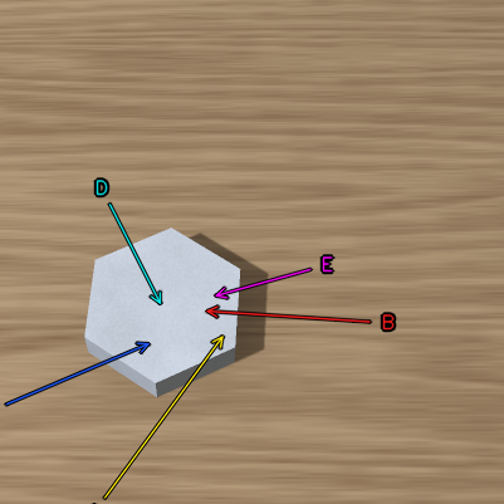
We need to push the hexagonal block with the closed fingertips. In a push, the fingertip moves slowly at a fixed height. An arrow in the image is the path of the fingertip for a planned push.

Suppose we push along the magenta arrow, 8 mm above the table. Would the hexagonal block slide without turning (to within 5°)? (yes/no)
yes
